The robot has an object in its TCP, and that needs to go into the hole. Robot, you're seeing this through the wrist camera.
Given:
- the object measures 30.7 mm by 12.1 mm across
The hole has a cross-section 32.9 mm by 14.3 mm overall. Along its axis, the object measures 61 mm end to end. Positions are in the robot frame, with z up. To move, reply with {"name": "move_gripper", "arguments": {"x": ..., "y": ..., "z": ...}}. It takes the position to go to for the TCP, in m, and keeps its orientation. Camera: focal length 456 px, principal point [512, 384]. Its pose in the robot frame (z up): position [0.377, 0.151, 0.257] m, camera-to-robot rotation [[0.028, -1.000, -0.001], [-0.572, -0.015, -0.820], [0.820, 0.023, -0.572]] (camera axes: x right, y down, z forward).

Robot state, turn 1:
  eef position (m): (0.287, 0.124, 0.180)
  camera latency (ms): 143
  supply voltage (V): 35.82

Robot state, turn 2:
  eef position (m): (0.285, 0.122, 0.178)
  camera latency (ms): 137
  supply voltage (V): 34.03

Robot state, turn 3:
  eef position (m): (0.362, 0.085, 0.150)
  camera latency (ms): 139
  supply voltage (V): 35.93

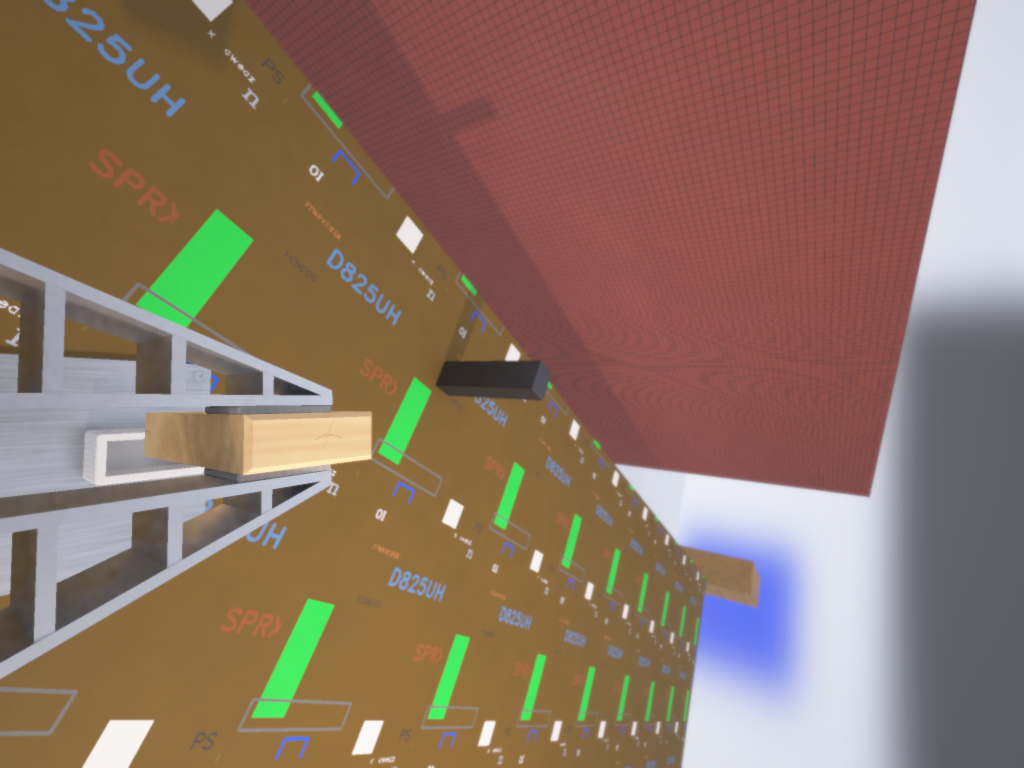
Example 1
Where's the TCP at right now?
(0.362, 0.085, 0.150)
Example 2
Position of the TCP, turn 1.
(0.287, 0.124, 0.180)
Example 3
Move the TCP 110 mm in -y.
{"name": "move_gripper", "arguments": {"x": 0.362, "y": -0.025, "z": 0.150}}
